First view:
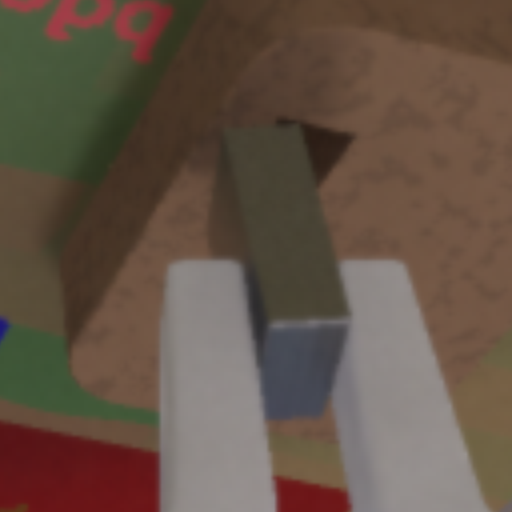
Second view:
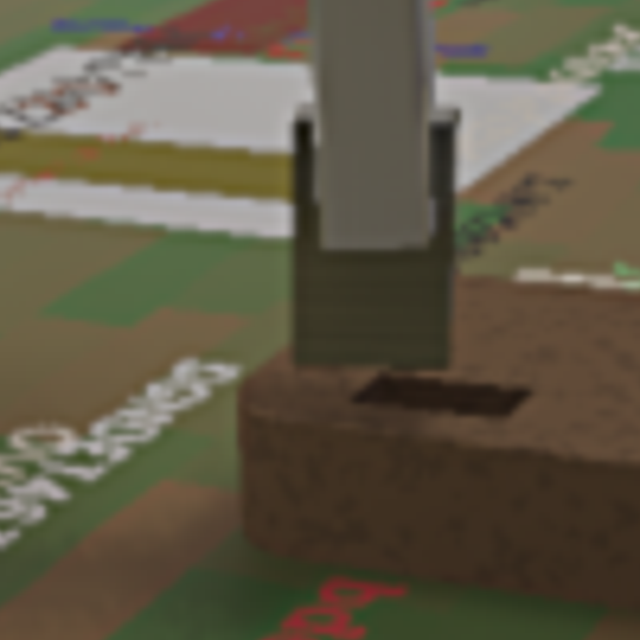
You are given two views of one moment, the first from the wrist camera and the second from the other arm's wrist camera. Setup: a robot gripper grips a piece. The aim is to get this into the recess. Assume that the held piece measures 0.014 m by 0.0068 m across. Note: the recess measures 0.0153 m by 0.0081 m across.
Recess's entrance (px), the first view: (281, 180)
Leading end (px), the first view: (250, 177)
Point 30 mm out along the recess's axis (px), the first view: (332, 436)
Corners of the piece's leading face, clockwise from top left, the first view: (222, 126), (299, 122), (276, 224), (204, 228)
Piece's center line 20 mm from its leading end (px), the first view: (293, 354)
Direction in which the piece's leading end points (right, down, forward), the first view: [-0.07, -0.77, 0.63]
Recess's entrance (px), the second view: (441, 395)
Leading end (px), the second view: (372, 358)
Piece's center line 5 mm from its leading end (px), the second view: (373, 304)
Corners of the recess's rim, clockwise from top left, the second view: (347, 401), (380, 372), (535, 389), (505, 420)
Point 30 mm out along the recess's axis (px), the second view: (439, 69)
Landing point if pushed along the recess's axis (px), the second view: (373, 413)
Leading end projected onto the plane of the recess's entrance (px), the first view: (243, 136)
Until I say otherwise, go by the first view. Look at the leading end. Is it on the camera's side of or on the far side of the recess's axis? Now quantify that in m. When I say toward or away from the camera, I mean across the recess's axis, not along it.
Camera's side, 0.007 m
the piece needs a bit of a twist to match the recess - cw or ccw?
cw
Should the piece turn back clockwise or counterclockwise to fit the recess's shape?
clockwise
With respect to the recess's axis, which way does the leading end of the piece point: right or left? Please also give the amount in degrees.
Left, 2°
